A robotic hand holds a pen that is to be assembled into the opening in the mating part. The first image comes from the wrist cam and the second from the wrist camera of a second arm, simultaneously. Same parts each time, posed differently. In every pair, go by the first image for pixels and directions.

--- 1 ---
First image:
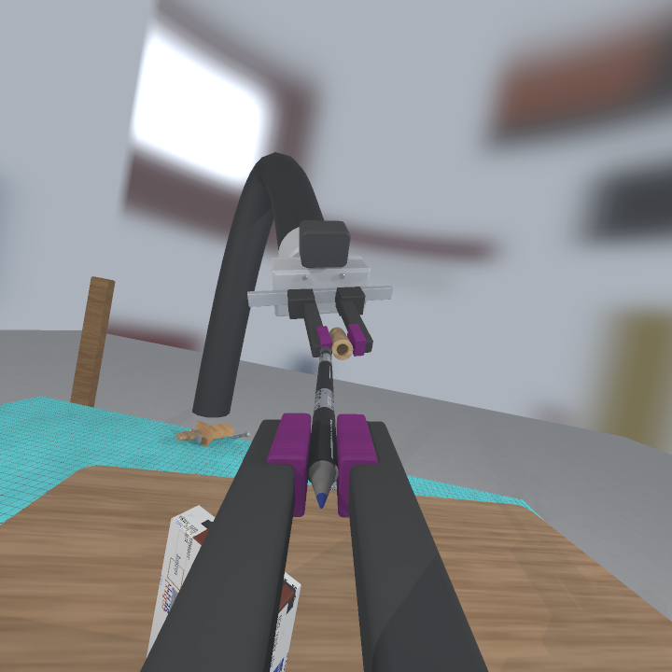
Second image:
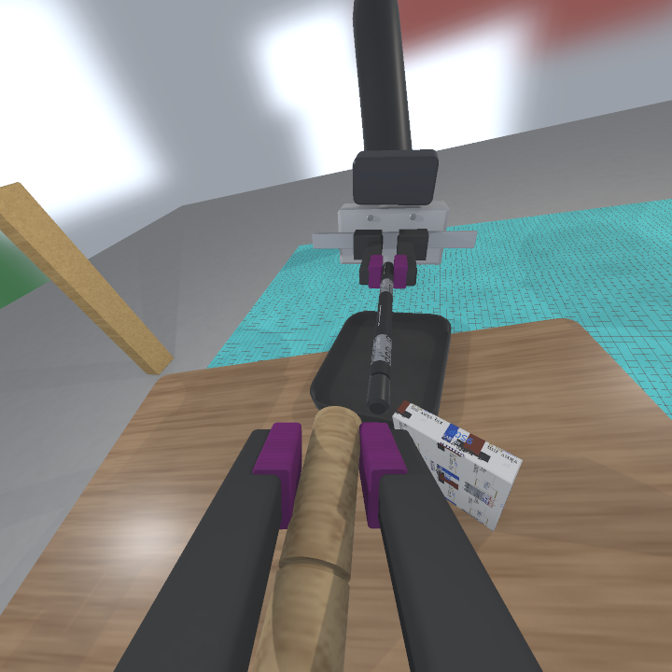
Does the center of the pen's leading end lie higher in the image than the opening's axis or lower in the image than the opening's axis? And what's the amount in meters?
higher, 0.0006 m

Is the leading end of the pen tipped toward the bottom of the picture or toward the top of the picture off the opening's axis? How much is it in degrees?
down, 0.9°

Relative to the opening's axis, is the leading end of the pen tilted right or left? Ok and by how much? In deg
right, 2.4°

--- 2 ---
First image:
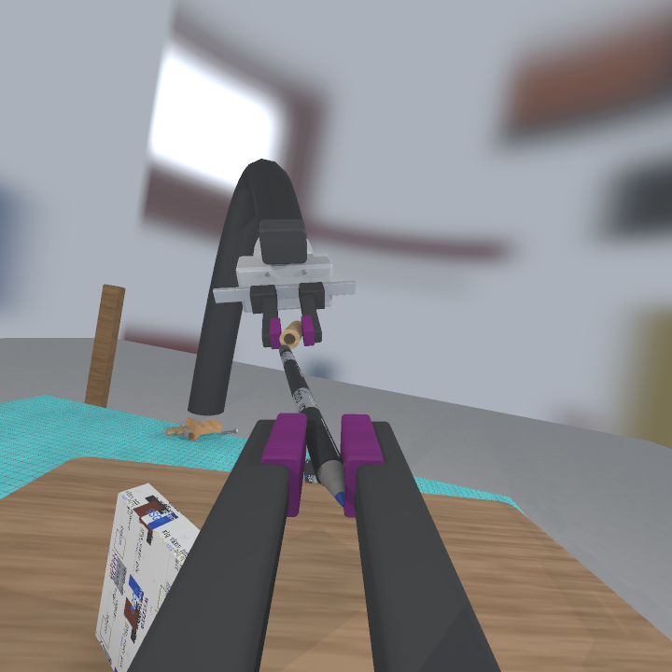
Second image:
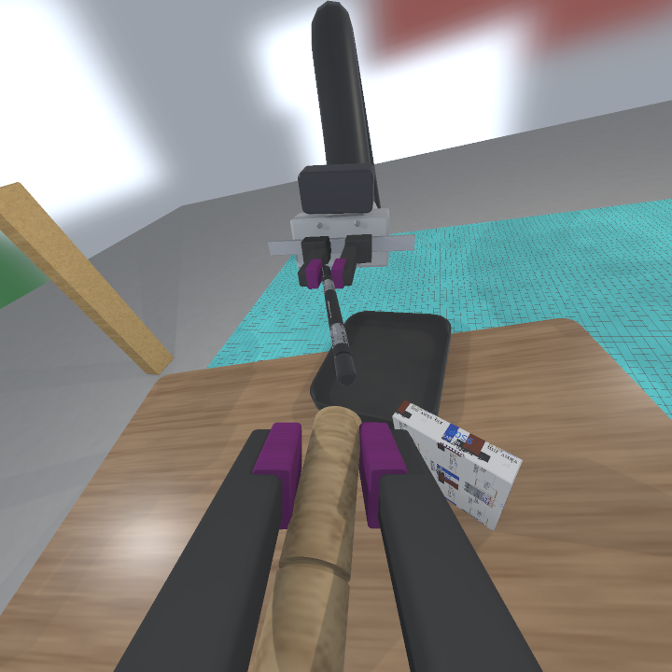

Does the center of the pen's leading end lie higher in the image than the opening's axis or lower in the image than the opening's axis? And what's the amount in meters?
lower, 0.0027 m

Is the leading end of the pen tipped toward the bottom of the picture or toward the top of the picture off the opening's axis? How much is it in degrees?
up, 1.0°

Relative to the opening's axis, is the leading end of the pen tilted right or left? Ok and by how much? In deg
left, 13.5°
